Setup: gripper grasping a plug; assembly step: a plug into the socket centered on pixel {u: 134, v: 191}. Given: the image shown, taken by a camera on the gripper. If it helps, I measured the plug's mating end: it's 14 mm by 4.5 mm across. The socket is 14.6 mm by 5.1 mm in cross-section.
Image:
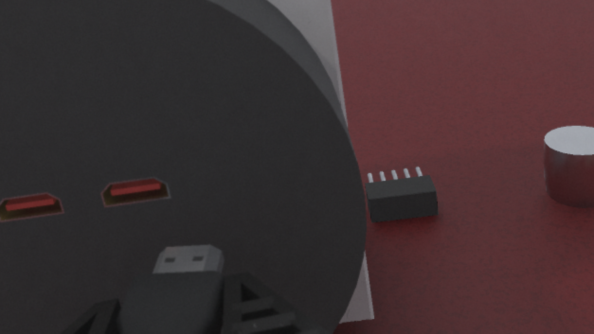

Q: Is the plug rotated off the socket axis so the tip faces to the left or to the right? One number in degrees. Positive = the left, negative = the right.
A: -5

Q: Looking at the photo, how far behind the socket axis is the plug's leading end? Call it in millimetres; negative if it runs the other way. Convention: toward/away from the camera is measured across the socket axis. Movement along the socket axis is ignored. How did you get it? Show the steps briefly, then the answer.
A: Tip at (191, 253), socket at (134, 191)
Gap along the axis ≈ 9.5 mm
Pushed straight in, it lands at (194, 228)
Its miss has a component of 22.3 px away from the viewer
Scale that way ≈ 3.82 px/mm
Offset = 22.3 / 3.82 = 5.8 mm
Answer: 5.8

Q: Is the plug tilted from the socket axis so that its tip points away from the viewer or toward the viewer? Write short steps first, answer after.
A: If it were straight, the plug would be seen about 36° from end-on
It's seen about 45° from end-on
Its back end leans 45 - 36 = 9° away from the viewer, so its tip points toward the viewer
Answer: Toward
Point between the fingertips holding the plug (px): (174, 297)
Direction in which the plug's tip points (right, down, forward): [0.16, -0.46, 0.87]
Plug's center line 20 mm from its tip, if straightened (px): (180, 317)
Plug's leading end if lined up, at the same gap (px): (126, 214)
